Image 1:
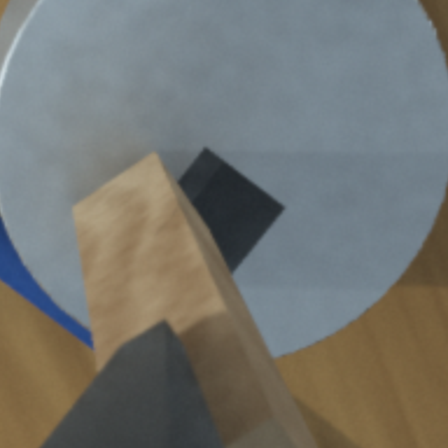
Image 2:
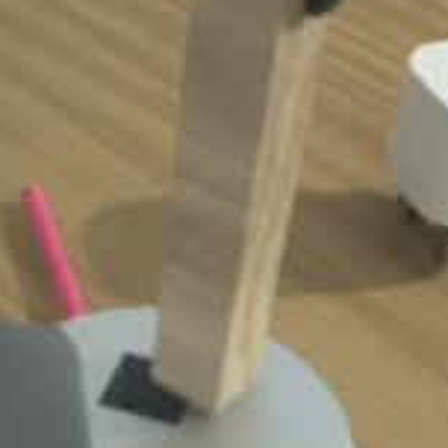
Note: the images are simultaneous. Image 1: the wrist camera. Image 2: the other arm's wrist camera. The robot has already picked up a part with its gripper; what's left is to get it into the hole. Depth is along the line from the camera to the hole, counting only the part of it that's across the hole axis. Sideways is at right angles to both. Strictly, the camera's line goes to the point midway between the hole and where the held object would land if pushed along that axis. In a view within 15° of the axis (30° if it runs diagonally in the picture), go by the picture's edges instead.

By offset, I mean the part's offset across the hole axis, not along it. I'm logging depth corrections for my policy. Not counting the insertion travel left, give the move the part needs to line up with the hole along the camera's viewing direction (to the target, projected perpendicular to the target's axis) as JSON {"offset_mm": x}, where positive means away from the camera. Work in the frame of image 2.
{"offset_mm": -3.9}
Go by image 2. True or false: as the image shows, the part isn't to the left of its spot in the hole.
True
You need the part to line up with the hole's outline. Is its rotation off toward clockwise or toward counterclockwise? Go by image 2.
It's off toward clockwise.
